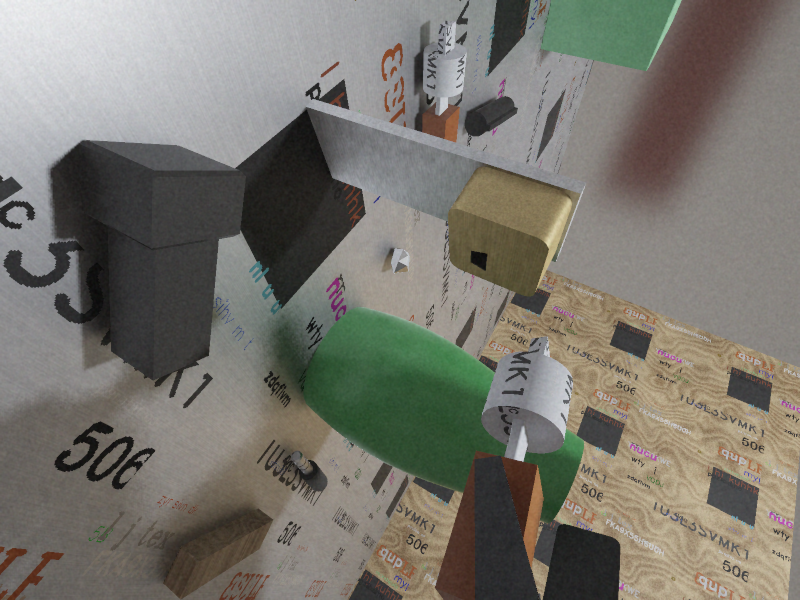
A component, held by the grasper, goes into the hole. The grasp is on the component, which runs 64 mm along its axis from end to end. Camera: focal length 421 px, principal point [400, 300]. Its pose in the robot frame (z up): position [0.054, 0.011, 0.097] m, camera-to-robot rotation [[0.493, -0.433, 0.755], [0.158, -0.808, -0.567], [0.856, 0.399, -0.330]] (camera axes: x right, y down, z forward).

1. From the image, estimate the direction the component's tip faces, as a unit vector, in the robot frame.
[0.96, 0.25, -0.15]
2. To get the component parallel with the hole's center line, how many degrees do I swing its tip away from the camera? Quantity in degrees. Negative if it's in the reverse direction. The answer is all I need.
-18.1
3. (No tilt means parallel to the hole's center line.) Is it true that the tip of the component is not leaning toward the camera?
Yes
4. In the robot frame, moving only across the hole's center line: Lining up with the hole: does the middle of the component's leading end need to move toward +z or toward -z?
-z
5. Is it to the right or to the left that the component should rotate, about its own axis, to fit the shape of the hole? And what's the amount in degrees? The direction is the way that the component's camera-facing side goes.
18.7° right
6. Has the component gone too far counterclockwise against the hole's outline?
Yes
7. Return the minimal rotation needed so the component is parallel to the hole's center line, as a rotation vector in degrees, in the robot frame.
[5, -7, 17]
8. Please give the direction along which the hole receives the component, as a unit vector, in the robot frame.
[0.85, 0.53, 0.00]
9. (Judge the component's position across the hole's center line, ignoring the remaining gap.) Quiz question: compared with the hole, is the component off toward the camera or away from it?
Toward it
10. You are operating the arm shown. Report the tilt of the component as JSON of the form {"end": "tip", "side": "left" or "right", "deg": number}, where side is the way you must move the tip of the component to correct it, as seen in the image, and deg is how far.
{"end": "tip", "side": "right", "deg": 6.4}
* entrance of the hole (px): [478, 259]
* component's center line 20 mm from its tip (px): [526, 407]
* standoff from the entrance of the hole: 17 mm
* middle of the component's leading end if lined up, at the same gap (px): [452, 304]
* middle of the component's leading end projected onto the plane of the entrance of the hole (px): [563, 296]
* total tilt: 19.2°
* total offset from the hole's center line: 27 mm
